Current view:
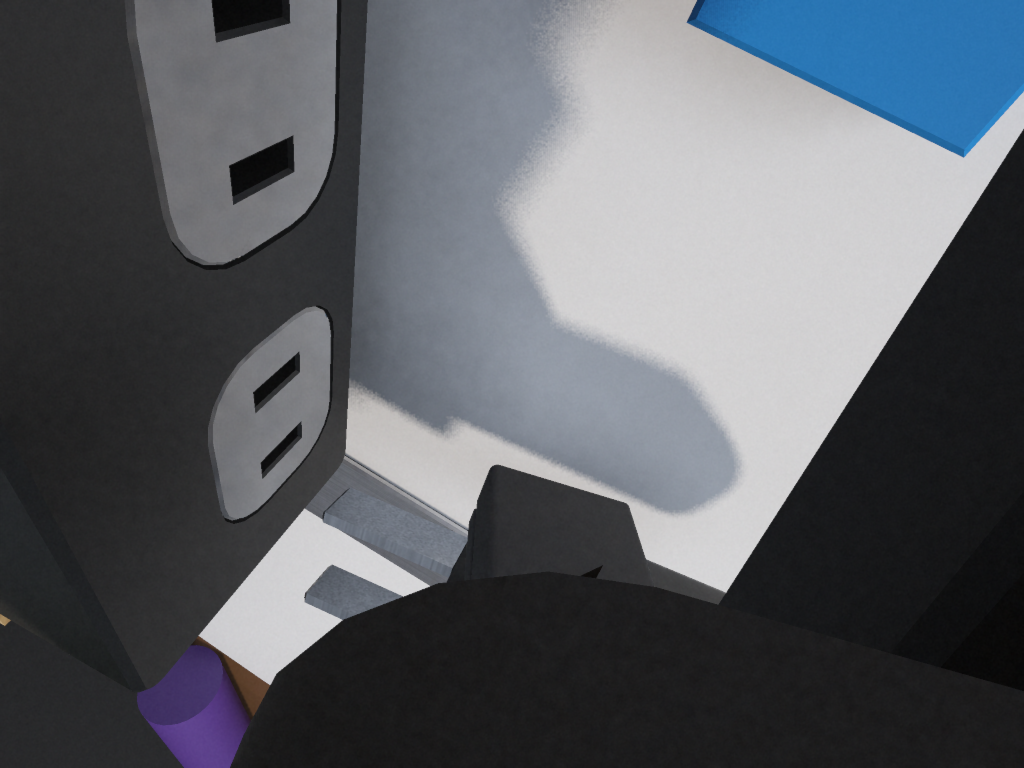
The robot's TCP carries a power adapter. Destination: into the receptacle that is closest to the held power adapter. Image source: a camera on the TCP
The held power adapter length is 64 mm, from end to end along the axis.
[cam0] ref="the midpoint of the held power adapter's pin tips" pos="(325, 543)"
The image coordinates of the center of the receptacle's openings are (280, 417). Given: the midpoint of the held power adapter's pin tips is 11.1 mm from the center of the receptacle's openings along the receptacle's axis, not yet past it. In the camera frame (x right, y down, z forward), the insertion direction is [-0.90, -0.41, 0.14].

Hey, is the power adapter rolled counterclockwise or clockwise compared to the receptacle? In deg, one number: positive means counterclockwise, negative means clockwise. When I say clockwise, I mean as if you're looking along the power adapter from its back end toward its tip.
-21

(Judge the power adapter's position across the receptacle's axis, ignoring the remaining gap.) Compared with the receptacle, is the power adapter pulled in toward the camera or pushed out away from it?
Pushed out

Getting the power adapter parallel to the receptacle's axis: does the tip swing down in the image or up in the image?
Up
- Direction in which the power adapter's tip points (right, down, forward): [-0.92, -0.36, 0.13]
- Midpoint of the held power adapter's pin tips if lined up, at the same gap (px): (357, 455)
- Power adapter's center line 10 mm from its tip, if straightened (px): (394, 579)
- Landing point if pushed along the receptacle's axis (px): (251, 505)
